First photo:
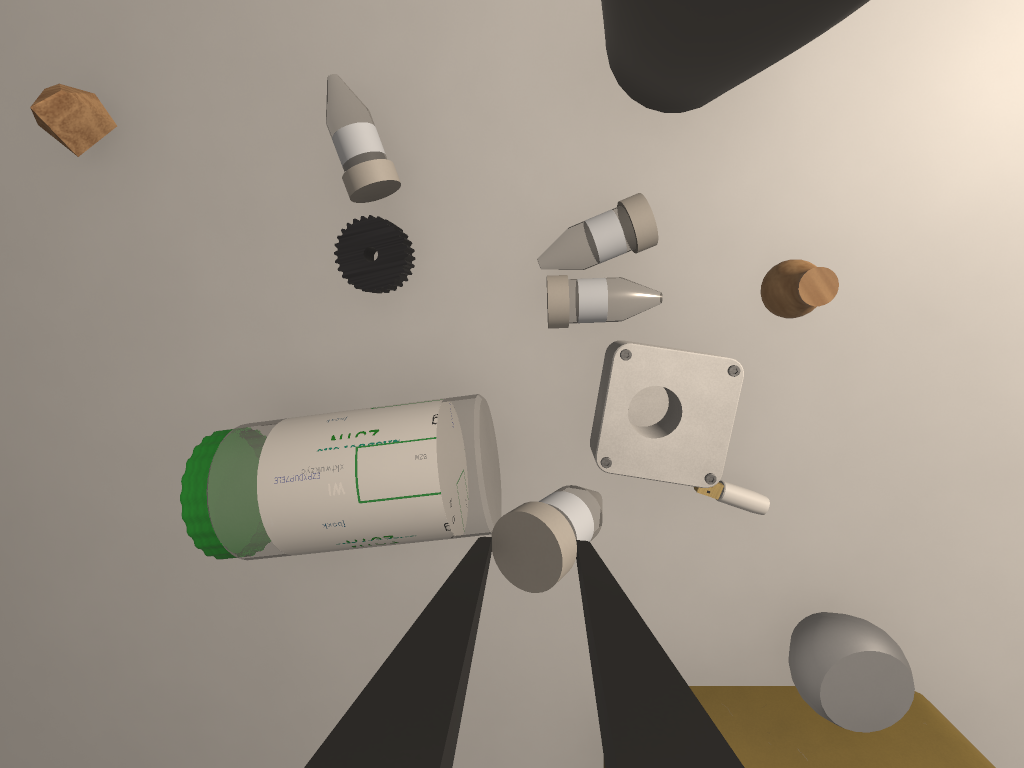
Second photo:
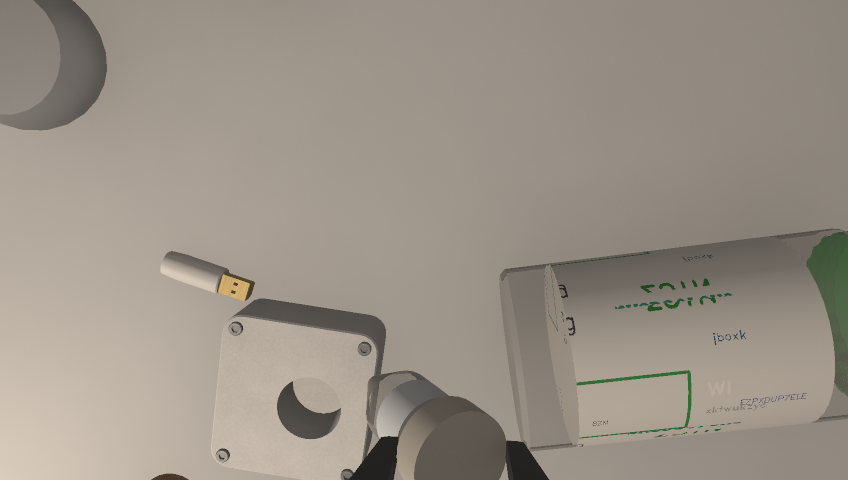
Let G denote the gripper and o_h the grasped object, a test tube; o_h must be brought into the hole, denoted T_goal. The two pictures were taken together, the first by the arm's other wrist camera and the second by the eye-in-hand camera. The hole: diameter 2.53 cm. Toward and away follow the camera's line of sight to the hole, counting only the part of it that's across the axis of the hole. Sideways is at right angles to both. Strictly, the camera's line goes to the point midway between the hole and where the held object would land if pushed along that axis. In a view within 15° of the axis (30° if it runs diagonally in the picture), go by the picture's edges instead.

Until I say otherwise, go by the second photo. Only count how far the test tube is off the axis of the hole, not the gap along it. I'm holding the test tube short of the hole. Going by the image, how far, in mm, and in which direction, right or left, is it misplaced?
17.2 mm, right
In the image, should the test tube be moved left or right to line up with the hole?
Left
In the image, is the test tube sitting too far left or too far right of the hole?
Right
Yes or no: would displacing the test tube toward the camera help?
No
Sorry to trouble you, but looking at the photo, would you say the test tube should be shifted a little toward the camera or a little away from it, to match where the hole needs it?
away
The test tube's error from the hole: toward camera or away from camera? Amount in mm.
Toward camera, 37.8 mm.
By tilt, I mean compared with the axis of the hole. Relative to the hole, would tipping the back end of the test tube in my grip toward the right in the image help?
No
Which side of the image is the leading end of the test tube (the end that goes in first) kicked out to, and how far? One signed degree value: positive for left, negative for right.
27°
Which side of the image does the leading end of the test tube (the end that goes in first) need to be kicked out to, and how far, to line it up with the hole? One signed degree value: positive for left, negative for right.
-27°
